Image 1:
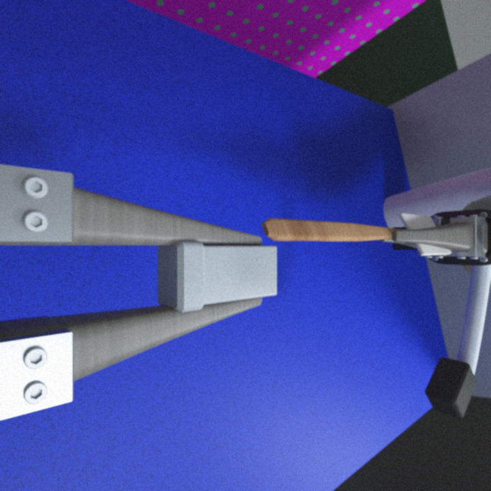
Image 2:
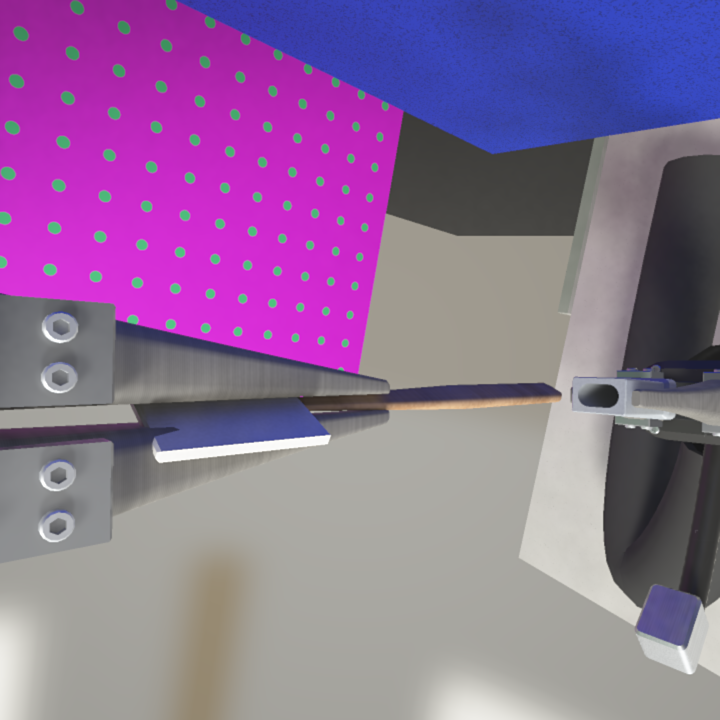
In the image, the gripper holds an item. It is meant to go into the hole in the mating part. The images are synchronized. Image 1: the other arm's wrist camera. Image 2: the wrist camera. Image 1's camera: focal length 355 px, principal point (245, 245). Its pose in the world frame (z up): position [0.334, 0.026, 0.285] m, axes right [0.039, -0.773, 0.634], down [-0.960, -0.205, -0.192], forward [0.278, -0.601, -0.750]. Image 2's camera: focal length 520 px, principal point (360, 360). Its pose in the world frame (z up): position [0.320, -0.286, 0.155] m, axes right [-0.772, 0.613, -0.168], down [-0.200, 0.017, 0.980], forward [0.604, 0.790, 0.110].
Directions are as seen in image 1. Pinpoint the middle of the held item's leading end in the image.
(265, 229)

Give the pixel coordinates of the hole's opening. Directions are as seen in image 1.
(265, 269)

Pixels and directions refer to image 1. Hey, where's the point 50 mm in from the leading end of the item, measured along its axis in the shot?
(338, 231)

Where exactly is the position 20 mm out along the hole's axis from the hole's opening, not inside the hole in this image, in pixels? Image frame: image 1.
(296, 267)

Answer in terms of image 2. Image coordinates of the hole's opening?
(597, 395)

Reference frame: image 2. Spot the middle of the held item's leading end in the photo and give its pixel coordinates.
(554, 392)

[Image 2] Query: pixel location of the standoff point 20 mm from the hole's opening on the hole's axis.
(571, 394)

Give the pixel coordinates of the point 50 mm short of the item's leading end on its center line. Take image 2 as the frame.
(478, 395)

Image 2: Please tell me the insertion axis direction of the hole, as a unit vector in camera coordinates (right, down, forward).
[0.76, 0.07, 0.65]

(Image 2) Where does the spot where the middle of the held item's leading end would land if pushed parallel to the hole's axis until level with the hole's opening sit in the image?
(555, 392)

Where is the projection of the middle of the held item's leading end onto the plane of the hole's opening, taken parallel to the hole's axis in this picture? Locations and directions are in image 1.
(264, 229)

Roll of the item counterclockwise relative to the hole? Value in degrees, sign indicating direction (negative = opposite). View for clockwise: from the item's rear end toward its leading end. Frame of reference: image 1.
-29.3

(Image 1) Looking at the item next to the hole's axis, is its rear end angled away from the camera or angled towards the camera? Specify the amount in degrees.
towards, 3.1°

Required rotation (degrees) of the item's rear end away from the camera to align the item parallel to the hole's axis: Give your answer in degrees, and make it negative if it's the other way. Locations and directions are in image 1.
+3.1

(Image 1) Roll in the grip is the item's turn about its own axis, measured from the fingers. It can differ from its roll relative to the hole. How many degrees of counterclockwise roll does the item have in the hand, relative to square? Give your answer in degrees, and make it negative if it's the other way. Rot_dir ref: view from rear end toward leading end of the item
-29.3
